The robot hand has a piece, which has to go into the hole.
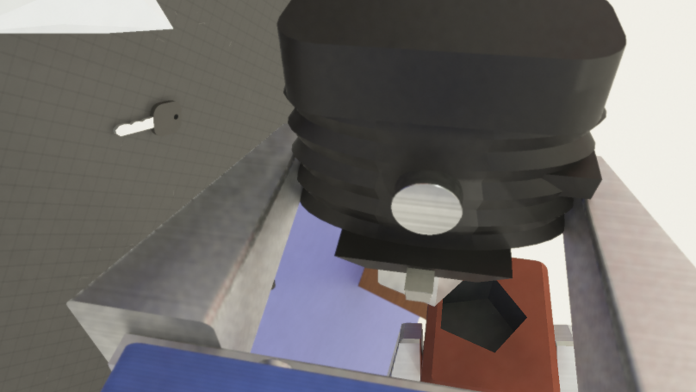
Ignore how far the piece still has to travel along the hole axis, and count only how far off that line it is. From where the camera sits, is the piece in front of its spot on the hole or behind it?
in front
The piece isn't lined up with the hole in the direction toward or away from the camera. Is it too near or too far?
Too near
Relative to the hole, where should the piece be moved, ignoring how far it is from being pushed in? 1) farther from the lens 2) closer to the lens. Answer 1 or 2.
1
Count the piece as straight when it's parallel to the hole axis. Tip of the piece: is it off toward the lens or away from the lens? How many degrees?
Toward the lens, 2°
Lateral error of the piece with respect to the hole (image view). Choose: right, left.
Left
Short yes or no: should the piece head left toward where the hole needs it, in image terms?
No
